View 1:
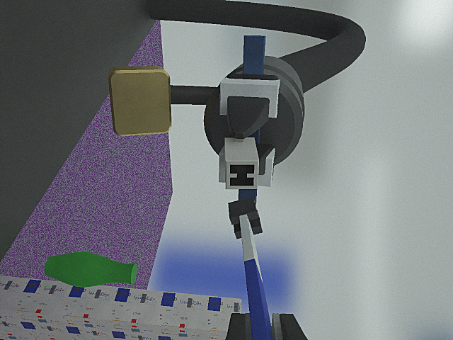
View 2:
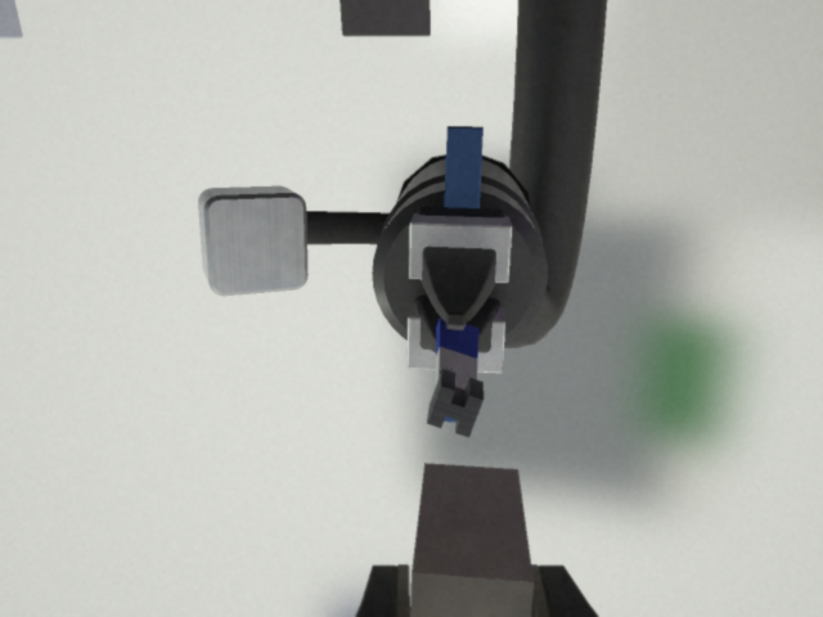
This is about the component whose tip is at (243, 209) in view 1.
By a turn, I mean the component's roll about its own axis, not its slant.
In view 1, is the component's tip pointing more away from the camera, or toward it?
away
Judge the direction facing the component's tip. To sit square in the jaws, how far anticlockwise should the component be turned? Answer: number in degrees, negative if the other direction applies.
16
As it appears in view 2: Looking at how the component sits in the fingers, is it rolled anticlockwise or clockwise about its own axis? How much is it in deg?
clockwise, 16°
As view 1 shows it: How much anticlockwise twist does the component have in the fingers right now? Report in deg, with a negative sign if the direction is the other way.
16
